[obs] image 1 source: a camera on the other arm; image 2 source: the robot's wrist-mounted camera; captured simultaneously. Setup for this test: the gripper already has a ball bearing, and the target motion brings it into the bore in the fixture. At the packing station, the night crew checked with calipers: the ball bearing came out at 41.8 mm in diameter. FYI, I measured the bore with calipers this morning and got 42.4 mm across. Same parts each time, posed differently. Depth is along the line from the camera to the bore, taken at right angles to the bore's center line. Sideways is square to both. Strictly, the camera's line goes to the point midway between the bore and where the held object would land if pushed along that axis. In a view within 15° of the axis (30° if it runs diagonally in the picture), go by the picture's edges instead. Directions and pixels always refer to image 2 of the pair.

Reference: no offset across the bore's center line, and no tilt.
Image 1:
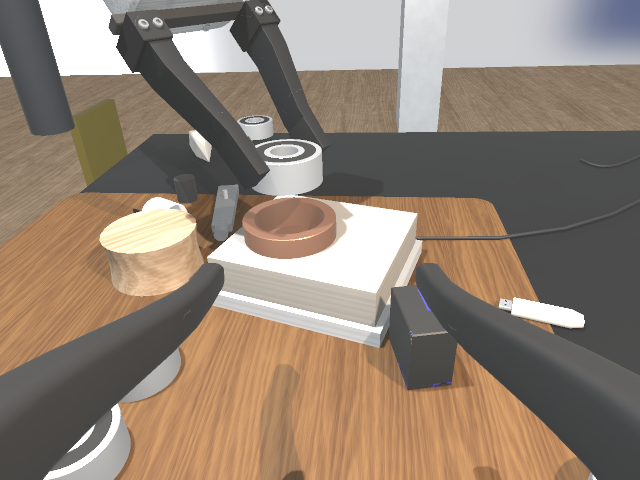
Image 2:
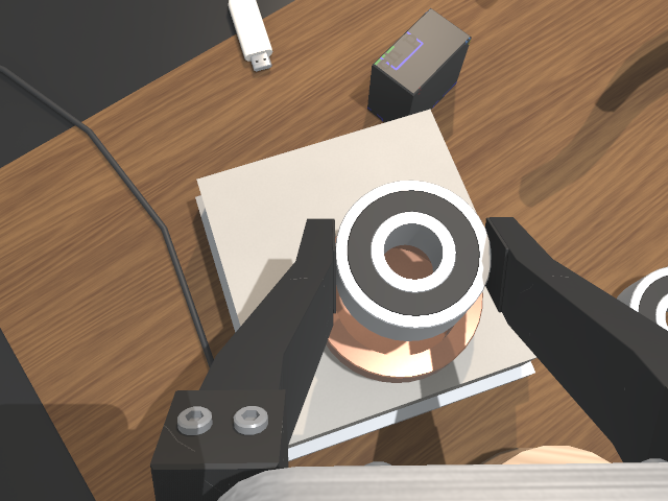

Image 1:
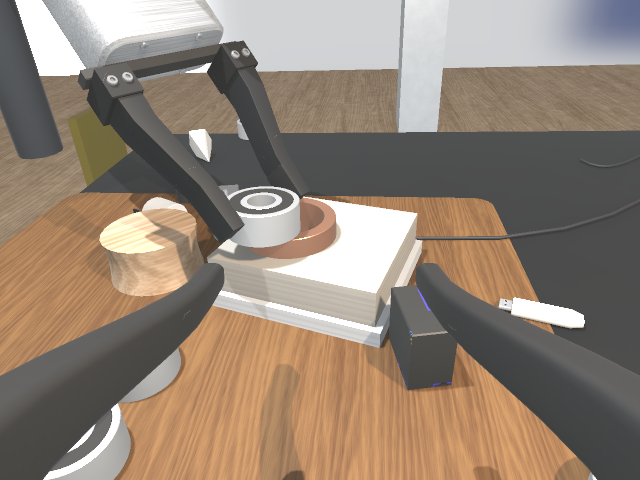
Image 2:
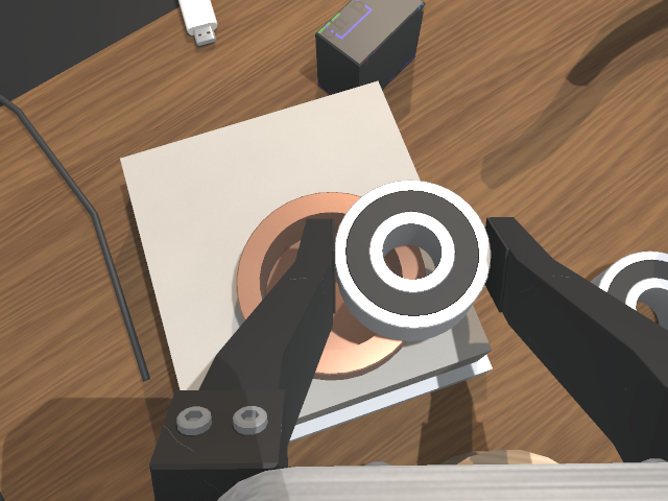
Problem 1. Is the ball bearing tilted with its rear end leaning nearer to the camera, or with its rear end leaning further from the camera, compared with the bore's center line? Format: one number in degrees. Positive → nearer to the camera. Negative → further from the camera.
0

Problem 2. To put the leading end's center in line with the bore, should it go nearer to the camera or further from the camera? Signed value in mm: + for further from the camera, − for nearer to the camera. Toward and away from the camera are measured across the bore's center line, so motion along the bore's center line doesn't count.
-5.7

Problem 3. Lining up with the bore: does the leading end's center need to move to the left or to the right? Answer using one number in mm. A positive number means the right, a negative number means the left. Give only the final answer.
-21.8

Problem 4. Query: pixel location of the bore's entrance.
(331, 278)

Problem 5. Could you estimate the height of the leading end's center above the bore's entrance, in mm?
1.8 mm

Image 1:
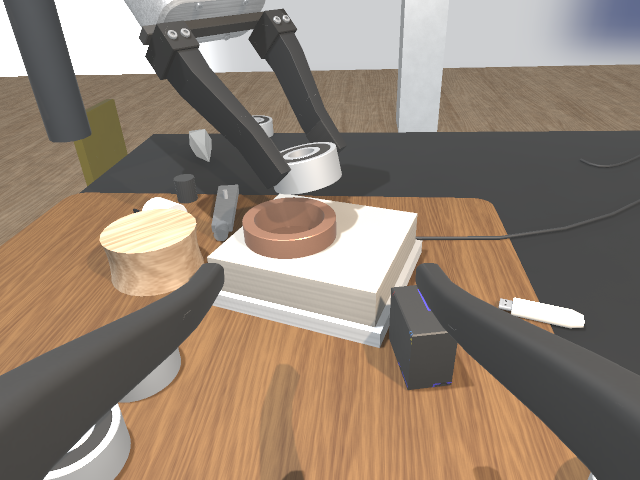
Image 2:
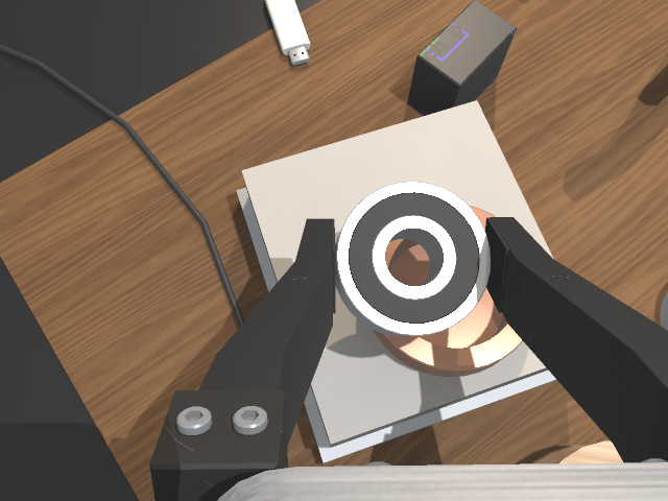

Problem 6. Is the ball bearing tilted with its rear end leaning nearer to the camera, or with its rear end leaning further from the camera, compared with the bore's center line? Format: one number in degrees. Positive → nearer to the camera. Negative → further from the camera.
9

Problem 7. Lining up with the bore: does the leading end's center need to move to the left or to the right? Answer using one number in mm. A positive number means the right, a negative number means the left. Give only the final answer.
15.8

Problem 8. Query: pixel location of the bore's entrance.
(452, 282)

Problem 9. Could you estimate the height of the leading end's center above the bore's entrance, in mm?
17.1 mm
